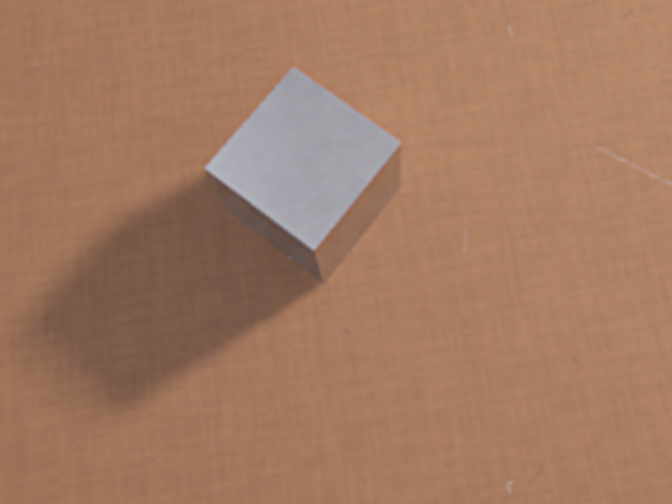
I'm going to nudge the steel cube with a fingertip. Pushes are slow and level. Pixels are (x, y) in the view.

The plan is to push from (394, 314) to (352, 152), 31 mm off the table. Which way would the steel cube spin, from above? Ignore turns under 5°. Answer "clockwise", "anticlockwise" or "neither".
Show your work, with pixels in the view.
In the view, it goes mostly up.
The center of mass is at (309, 178). Projected to the push's height, it's at (305, 162).
The push's line passes right of the center of mass.
Pushing up, right of the center of mass, turns it counterclockwise.
Answer: anticlockwise
